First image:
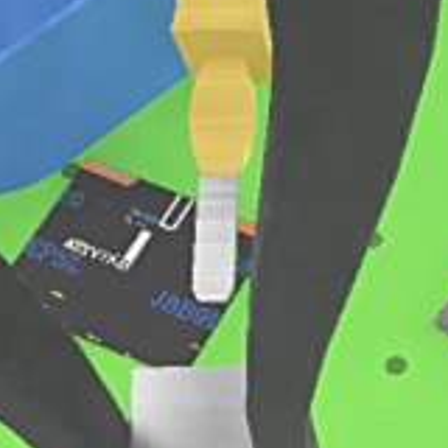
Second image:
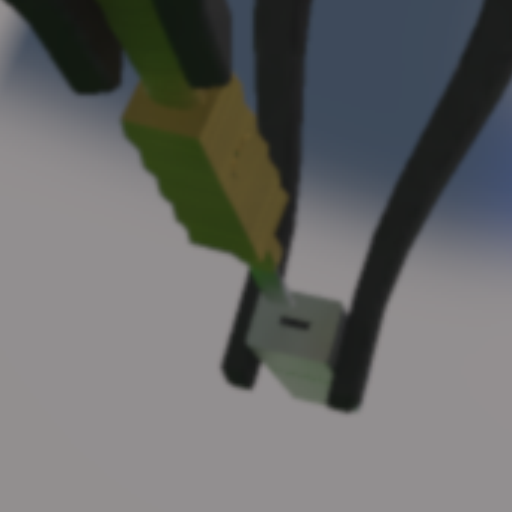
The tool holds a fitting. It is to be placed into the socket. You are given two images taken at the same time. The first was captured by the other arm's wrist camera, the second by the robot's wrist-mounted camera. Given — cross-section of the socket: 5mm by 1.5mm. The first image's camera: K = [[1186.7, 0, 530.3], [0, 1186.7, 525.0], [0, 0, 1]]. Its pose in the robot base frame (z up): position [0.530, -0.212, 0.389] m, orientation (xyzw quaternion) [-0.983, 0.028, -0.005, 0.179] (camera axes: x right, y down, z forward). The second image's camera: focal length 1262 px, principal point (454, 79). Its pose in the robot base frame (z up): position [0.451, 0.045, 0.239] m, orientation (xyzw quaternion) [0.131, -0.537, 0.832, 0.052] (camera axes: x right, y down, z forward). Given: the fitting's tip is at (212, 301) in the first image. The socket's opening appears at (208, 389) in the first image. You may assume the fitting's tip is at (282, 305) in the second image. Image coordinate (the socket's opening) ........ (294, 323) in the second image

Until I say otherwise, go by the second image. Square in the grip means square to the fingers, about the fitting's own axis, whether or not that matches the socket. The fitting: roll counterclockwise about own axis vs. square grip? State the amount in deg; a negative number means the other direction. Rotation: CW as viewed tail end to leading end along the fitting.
-21

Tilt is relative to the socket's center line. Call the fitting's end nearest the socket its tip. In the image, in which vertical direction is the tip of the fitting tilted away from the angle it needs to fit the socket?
Down

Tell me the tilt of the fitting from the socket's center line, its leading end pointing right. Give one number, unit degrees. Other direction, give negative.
1
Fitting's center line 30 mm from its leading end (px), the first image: (226, 63)
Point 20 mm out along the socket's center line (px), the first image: (215, 229)
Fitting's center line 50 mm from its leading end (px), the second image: (204, 151)
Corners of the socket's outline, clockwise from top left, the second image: (281, 315), (310, 322), (308, 331), (278, 324)
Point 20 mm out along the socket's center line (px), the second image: (271, 289)
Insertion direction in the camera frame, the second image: [0.05, 0.42, 0.91]
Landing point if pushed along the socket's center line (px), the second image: (294, 322)
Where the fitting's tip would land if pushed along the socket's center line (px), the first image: (209, 388)

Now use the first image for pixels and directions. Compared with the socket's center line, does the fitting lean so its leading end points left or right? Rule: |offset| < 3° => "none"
none
